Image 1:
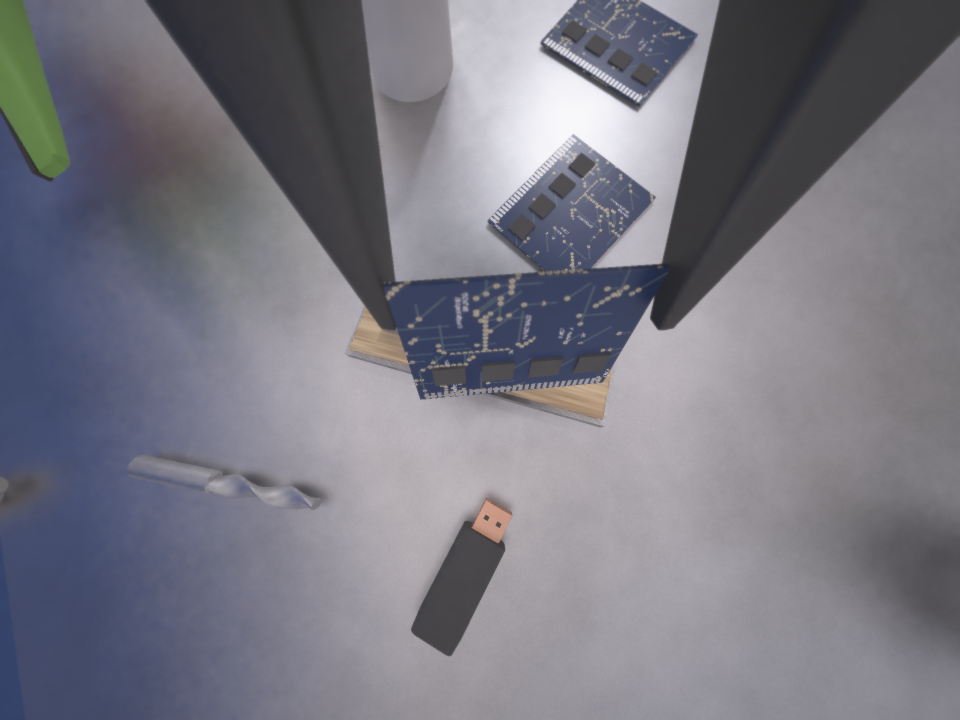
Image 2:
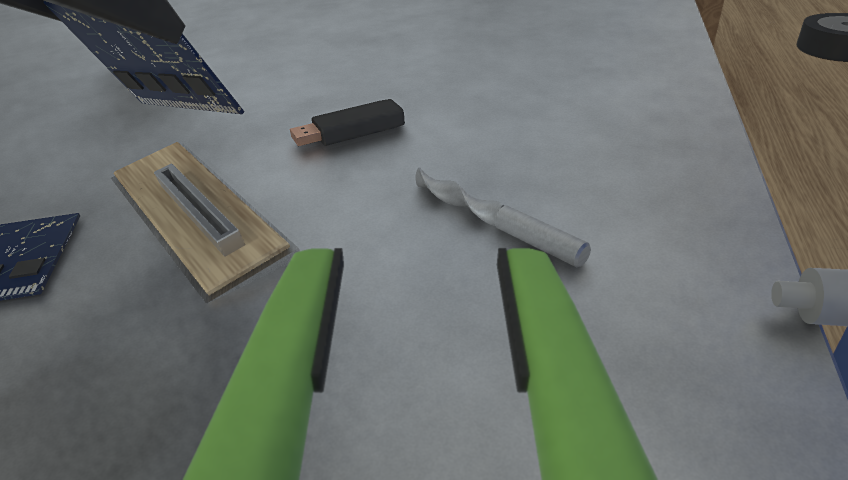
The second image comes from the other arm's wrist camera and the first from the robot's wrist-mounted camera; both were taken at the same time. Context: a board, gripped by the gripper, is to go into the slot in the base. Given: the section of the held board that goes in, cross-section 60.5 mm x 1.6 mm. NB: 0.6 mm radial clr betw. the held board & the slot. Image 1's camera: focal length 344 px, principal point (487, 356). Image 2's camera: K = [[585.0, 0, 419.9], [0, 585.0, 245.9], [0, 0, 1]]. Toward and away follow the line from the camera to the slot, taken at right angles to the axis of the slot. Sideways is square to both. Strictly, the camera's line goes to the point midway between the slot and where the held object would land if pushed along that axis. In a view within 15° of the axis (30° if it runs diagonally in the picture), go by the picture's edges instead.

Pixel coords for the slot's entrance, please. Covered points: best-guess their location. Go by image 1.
(457, 336)

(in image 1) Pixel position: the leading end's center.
(512, 389)

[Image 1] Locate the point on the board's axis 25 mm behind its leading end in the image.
(520, 345)

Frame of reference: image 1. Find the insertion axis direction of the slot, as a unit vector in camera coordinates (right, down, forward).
[-0.01, 0.28, 0.96]

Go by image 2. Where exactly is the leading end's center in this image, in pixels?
(190, 107)

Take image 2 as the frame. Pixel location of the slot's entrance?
(191, 198)

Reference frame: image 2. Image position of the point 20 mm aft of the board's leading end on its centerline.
(155, 69)

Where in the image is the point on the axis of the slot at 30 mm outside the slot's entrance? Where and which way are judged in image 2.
(155, 129)

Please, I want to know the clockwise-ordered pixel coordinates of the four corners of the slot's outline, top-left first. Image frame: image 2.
(161, 171), (167, 168), (228, 230), (220, 234)

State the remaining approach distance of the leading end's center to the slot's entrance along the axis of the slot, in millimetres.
21 mm

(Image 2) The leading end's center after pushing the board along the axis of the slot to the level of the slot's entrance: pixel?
(211, 151)

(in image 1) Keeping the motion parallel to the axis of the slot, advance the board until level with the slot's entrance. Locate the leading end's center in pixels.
(508, 399)

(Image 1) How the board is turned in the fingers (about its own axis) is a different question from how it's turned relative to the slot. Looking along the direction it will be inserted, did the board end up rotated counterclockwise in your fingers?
Yes

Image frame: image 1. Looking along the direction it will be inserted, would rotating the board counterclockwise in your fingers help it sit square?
No

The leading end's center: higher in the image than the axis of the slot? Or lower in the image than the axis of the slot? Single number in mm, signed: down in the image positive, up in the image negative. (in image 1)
26

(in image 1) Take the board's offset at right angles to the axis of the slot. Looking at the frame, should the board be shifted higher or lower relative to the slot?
Higher

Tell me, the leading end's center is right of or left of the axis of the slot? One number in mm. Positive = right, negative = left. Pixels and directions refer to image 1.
20

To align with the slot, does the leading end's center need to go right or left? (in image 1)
Left

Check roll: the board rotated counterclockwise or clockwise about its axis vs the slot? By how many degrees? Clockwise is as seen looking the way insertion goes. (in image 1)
22° counterclockwise

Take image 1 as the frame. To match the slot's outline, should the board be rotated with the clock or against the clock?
with

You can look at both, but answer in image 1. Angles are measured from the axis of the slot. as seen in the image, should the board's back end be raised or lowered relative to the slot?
it should be lowered.

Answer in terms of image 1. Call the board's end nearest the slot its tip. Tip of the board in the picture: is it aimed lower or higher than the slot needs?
lower

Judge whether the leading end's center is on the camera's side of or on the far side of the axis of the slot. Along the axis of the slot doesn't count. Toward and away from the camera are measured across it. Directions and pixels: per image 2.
Far side

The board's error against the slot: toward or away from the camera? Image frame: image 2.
Away

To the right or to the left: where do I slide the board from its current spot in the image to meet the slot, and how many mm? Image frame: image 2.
To the left, 14 mm

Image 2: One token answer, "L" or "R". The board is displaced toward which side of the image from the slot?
R
